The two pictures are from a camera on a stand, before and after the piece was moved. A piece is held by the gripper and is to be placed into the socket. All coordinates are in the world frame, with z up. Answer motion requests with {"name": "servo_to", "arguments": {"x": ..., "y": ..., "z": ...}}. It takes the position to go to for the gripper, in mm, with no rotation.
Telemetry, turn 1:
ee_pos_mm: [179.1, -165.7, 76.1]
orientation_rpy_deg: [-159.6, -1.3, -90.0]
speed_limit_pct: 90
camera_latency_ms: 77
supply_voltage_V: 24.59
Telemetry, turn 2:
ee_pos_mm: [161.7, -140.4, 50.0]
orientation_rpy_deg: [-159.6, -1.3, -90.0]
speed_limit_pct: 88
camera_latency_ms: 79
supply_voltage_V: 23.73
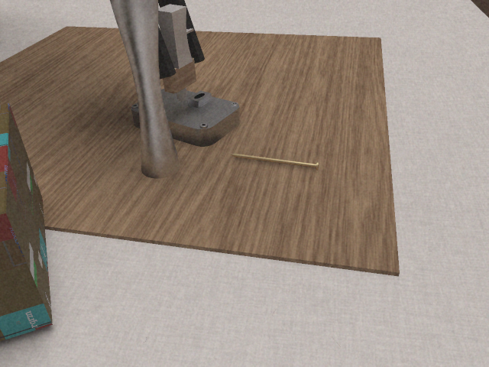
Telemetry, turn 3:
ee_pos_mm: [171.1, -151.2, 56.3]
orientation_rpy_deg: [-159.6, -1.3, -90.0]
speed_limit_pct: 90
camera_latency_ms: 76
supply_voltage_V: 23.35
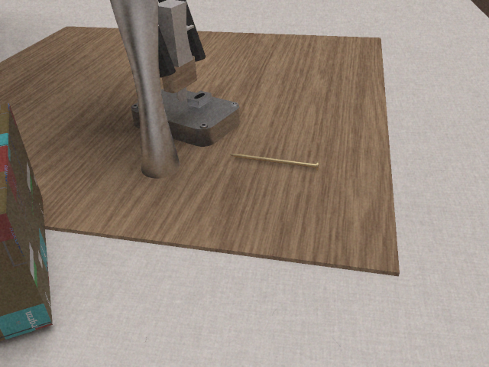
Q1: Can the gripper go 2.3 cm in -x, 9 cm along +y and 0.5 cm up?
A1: {"name": "servo_to", "arguments": {"x": 148.1, "y": -61.2, "z": 61.3}}
